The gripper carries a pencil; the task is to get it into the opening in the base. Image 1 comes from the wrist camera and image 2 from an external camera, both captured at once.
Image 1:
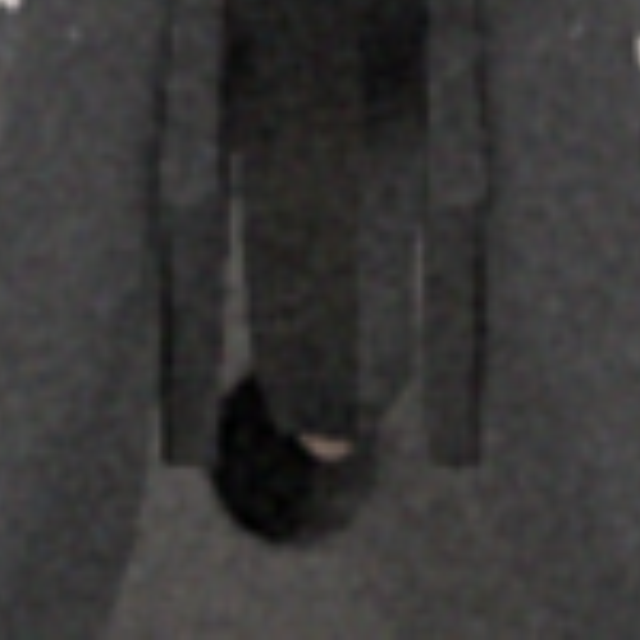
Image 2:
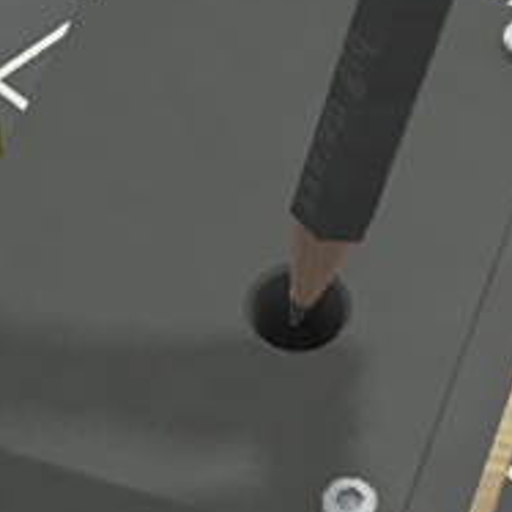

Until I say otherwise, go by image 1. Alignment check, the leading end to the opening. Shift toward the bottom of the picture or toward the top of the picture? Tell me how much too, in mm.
0 mm
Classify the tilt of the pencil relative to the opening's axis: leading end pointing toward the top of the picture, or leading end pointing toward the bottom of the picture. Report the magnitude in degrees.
12° down
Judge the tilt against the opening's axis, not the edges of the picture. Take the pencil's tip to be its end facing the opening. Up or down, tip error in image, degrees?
Down 12°
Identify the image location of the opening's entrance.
(295, 452)
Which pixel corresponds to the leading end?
(331, 454)
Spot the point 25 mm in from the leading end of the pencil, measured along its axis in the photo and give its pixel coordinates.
(329, 321)
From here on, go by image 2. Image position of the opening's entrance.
(298, 307)
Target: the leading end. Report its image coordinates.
(294, 322)
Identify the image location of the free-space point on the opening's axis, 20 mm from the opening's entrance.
(294, 195)
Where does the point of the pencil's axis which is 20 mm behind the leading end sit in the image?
(339, 190)
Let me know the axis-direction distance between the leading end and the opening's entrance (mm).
0
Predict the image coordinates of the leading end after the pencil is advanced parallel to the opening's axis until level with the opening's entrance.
(294, 324)
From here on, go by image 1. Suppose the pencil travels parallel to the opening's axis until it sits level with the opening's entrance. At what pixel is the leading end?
(330, 454)
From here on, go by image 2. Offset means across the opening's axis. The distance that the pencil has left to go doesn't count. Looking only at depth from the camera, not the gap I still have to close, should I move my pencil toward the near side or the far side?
Toward the far side.
